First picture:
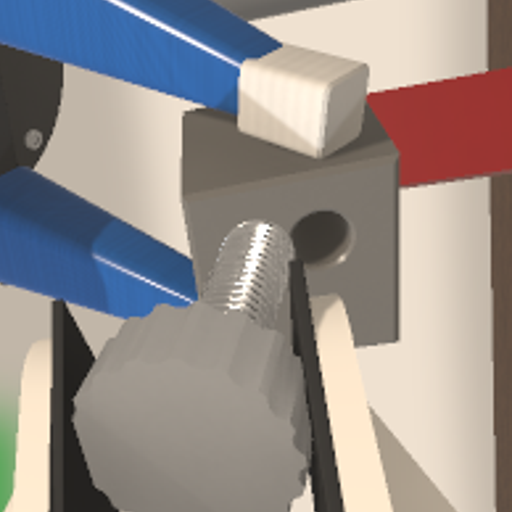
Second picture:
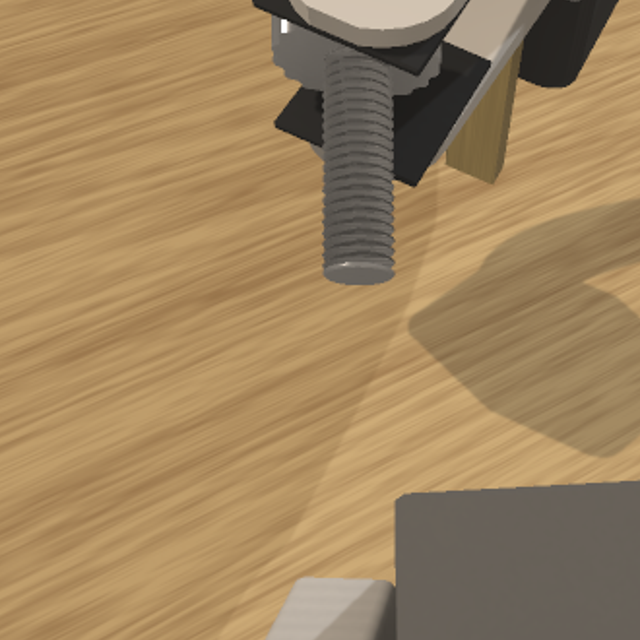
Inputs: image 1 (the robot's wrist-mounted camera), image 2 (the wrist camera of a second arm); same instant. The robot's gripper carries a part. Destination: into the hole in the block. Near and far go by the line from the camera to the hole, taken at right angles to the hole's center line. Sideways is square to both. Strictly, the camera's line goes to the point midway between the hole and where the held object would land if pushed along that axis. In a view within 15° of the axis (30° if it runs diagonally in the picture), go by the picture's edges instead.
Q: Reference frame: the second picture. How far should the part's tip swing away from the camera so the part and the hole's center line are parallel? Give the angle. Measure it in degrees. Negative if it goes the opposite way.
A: -14

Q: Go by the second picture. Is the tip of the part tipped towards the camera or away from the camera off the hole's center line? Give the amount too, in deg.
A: 14° away

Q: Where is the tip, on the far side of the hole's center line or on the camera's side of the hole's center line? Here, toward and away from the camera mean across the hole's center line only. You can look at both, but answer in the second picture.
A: Camera's side

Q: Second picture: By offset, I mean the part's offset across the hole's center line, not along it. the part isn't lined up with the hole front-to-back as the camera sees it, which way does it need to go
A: back, away from the camera

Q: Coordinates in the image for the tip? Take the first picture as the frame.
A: (258, 251)

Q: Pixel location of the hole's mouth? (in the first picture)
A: (321, 240)

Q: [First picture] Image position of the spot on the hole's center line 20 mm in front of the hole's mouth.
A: (342, 309)

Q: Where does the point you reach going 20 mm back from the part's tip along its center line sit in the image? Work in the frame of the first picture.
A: (219, 357)

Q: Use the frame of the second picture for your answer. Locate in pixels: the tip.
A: (359, 276)

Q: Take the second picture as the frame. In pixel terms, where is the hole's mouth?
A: (492, 539)

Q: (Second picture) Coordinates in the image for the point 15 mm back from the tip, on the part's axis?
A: (358, 149)

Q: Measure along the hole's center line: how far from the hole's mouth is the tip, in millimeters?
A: 27.8 mm

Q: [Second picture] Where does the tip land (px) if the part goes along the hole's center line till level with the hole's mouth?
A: (360, 523)

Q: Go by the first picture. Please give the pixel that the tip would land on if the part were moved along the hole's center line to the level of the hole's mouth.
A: (244, 162)
